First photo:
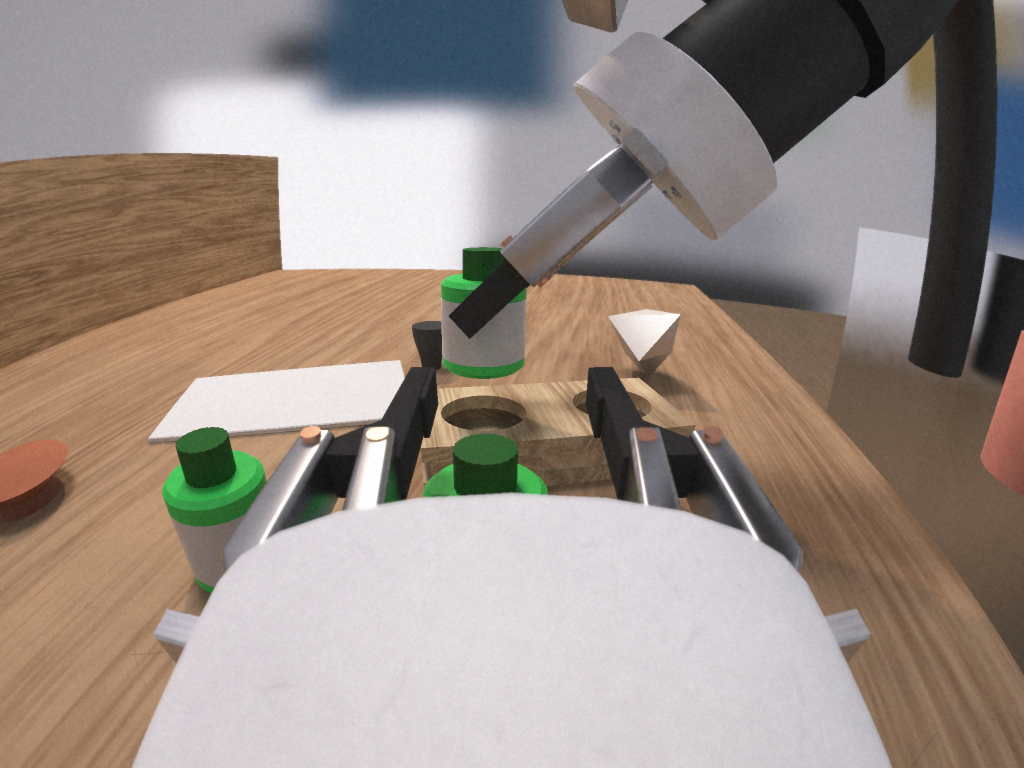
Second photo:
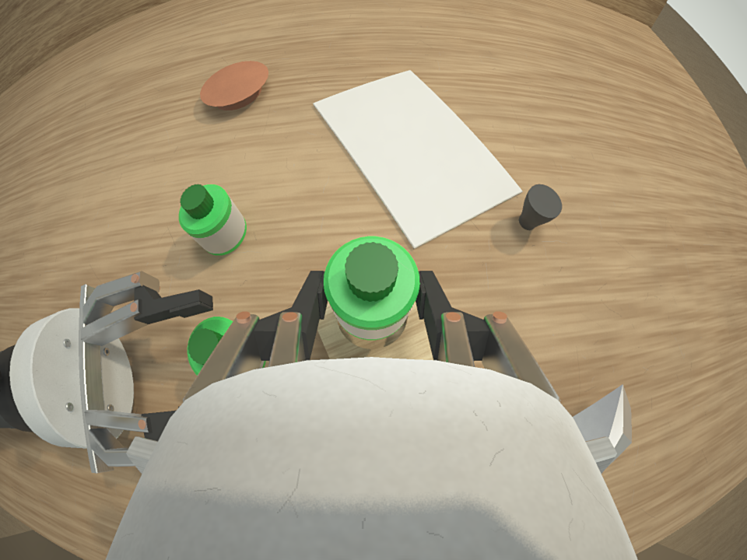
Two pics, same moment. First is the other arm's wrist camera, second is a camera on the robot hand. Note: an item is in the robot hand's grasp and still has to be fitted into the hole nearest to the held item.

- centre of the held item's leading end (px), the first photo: (483, 366)
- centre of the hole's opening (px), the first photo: (483, 411)
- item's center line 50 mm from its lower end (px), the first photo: (484, 249)
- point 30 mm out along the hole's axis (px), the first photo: (483, 347)
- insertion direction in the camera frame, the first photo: [-0.02, 0.93, 0.36]
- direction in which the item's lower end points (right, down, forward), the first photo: [-0.02, 0.93, 0.36]
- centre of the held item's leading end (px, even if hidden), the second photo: (371, 303)
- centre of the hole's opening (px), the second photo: (372, 313)
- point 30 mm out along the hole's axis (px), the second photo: (372, 299)
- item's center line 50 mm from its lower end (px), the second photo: (371, 266)
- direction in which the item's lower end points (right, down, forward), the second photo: [0.00, 0.30, 0.95]
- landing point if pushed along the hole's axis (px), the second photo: (371, 313)
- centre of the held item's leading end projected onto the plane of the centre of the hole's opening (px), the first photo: (483, 412)
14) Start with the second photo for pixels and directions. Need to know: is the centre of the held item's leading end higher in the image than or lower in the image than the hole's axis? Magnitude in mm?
0 mm
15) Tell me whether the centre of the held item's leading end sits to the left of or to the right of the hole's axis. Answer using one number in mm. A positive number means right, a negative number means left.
0
